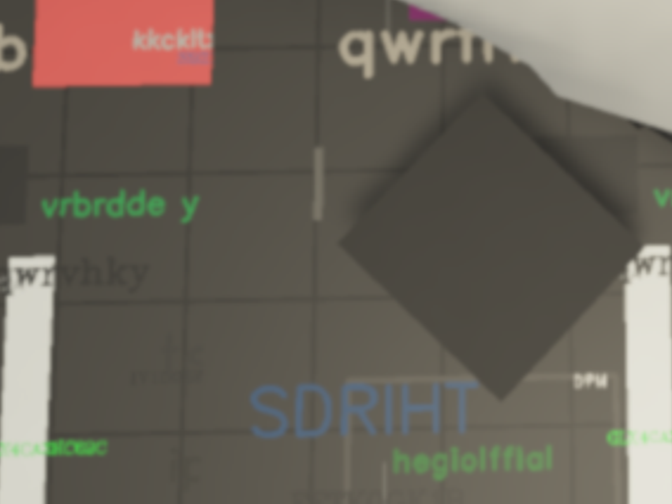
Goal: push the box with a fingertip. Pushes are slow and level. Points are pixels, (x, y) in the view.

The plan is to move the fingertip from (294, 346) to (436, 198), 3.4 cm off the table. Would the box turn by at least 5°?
Yes
